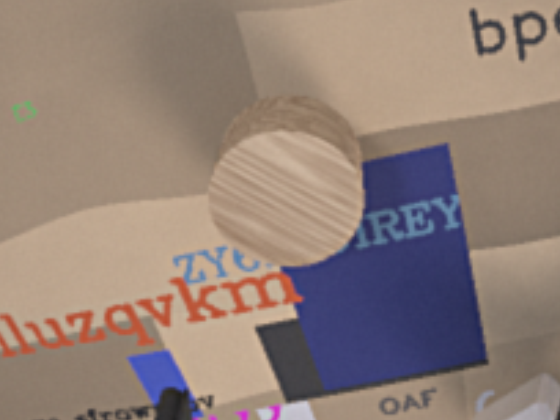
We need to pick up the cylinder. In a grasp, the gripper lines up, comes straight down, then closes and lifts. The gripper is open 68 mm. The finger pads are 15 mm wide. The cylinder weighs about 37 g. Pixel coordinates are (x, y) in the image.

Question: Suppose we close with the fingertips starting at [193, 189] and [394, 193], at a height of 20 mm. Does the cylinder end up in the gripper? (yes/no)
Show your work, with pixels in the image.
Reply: Way in: clear.
The fingers overlap it by 11 mm from their tips.
Width at the pads: 50 mm
Once gripped, the pads press on it head-on.
Weight: about 37 g
Center of mass: [288, 180], 2 mm horizontally from the middle of where it's gripped
The pads can hold that.
Answer: yes
